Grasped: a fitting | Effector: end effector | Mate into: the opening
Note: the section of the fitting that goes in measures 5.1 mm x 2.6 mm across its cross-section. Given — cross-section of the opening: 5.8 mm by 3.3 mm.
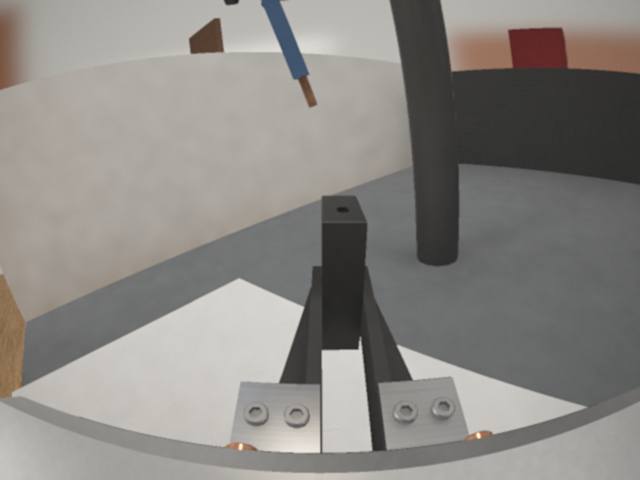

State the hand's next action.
Swing the fitting's tail end 20° right and 7° away from the camera, pivoting on its tip. Move the fitting 8 mm right and 8 mm toward the camera. Then push it straight in.
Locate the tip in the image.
(313, 106)
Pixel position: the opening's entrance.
(342, 209)
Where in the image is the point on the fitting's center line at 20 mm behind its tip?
(288, 42)
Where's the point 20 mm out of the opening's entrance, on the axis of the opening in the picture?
(344, 137)
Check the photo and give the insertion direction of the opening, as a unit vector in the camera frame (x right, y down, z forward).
[0.00, 0.93, 0.37]
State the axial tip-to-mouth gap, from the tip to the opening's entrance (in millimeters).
28 mm
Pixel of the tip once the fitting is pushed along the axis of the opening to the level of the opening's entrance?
(313, 201)
